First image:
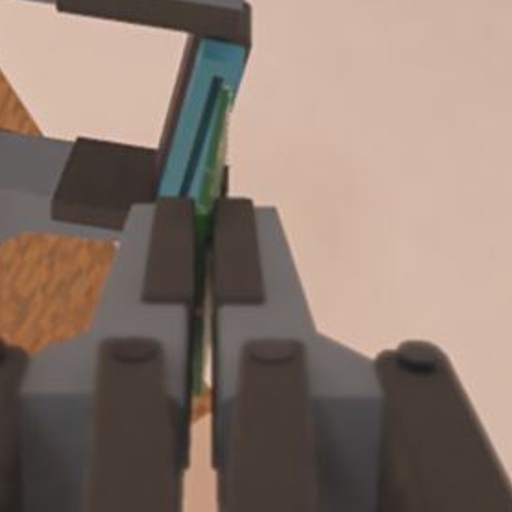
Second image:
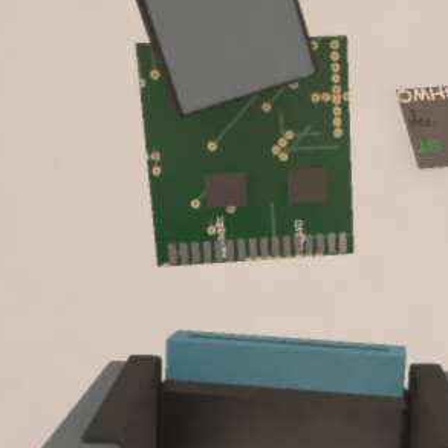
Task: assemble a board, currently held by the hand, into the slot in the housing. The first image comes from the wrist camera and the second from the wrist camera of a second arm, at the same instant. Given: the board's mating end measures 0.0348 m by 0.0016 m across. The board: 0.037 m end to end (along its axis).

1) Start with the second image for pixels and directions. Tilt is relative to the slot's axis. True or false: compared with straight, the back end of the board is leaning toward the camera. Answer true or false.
true
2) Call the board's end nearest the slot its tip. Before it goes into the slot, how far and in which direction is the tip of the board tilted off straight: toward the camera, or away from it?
5° away from the camera
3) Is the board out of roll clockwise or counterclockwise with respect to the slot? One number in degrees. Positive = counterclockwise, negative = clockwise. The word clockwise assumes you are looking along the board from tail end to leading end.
13
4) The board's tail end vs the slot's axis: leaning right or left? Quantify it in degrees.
left, 6°
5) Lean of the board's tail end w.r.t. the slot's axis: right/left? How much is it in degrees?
left, 6°
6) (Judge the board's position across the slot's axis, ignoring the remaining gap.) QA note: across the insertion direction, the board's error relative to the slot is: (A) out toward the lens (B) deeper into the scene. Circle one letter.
B
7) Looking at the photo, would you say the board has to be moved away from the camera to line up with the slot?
No
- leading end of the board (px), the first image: [223, 173]
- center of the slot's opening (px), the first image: [196, 150]
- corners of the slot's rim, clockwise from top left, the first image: [213, 75], [224, 77], [181, 218], [171, 216]
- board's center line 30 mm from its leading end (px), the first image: [204, 279]
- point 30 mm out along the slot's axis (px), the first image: [188, 258]
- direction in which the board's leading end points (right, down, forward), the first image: [0.09, -0.49, 0.86]
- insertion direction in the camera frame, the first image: [0.02, -0.58, 0.81]
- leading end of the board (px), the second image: [256, 259]
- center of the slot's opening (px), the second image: [287, 342]
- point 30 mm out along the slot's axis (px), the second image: [295, 170]
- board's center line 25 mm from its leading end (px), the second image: [247, 115]
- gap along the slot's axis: 13.8 mm
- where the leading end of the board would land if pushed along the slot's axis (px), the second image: [254, 335]
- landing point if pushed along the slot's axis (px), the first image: [224, 128]
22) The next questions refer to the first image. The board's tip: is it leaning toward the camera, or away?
away
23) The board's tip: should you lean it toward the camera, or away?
toward
